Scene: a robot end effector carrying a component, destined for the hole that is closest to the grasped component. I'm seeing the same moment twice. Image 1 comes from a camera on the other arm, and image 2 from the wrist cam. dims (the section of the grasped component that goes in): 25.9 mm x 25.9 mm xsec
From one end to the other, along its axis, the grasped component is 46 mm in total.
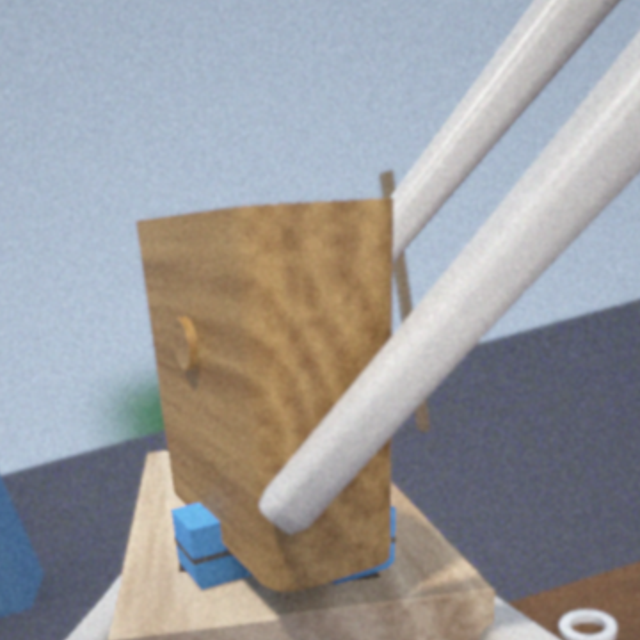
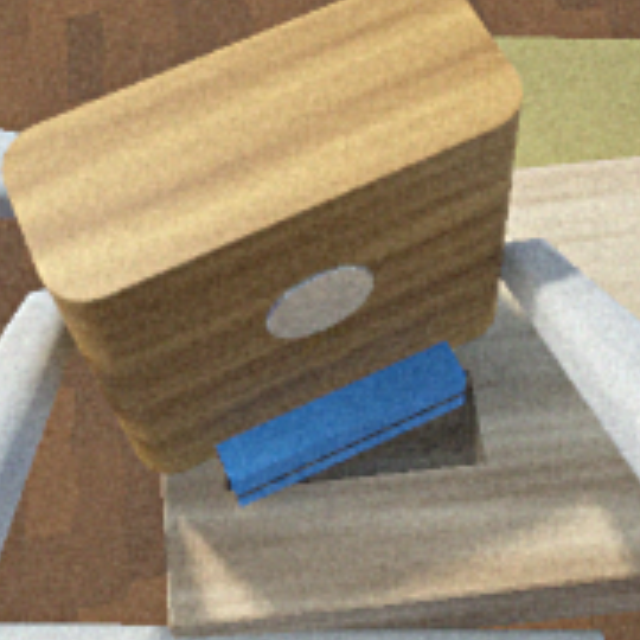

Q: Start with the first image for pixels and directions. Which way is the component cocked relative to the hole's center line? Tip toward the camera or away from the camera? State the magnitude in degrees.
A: 2.7° away

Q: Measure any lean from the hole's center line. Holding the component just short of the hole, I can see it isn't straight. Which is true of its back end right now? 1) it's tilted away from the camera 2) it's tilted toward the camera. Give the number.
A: 2

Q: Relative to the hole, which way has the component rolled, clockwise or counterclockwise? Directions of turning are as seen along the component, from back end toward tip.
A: Counterclockwise

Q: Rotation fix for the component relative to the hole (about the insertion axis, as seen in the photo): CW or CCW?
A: CW

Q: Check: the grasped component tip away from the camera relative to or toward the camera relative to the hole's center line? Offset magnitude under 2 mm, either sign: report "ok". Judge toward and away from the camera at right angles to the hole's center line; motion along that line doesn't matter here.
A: Toward
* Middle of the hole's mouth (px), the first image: [269, 548]
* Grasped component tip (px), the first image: [271, 556]
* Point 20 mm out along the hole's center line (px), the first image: [259, 421]
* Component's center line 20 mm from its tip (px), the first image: [261, 425]
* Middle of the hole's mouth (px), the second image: [341, 357]
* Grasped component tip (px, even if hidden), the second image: [304, 357]
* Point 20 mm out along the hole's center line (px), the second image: [340, 275]
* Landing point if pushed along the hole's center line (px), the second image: [304, 360]
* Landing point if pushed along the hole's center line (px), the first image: [271, 559]
